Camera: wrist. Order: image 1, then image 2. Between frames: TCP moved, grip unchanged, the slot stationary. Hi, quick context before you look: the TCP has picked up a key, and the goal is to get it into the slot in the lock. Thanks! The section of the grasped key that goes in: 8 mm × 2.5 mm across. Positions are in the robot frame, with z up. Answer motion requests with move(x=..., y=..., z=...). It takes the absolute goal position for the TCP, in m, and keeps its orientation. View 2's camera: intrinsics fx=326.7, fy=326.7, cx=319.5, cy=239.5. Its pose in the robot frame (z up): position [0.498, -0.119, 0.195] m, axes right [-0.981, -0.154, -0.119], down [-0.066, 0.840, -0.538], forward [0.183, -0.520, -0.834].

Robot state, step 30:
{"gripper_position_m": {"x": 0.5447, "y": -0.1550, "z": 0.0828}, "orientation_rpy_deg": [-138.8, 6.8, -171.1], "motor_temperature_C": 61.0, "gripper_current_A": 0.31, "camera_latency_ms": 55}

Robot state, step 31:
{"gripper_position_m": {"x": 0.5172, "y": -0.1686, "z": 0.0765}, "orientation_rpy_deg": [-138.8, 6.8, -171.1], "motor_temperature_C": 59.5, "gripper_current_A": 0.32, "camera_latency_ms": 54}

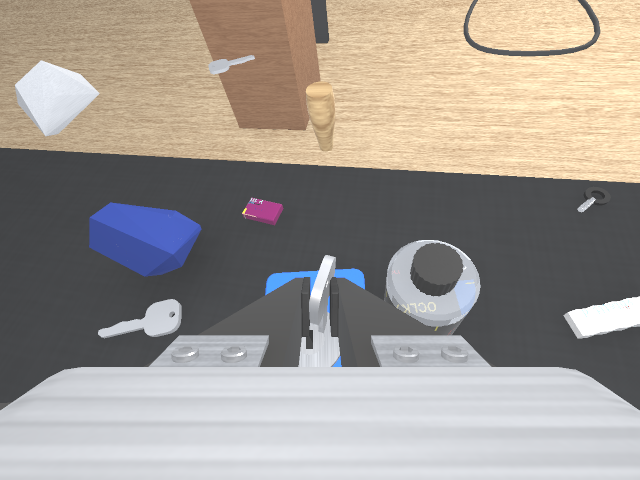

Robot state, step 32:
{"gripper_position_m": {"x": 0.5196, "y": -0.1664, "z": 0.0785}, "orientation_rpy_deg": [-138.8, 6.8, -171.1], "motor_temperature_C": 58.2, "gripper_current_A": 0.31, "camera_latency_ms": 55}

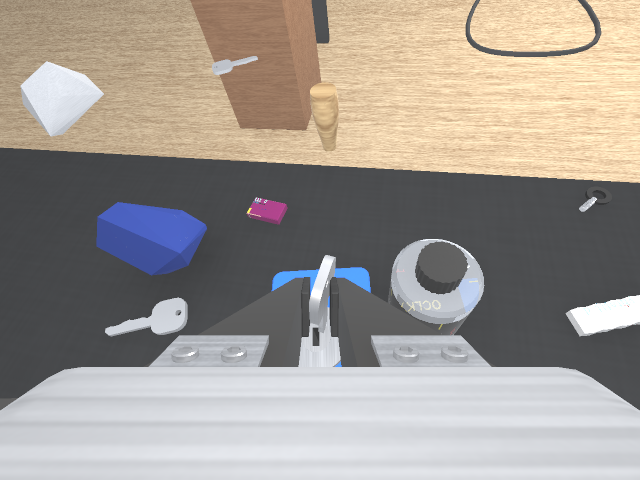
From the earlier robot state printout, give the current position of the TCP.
{"x": 0.5196, "y": -0.1664, "z": 0.0785}
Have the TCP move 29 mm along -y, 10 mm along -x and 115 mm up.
move(x=0.5096, y=-0.1954, z=0.1935)
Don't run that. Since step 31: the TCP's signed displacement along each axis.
{"x": 0.0024, "y": 0.0022, "z": 0.0020}
